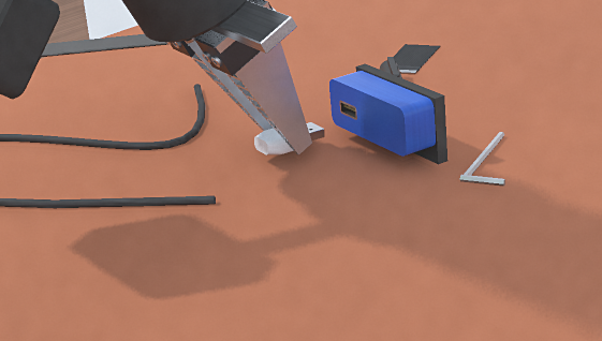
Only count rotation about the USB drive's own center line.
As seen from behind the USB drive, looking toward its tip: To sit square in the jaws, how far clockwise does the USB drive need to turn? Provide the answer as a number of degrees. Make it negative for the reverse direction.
0
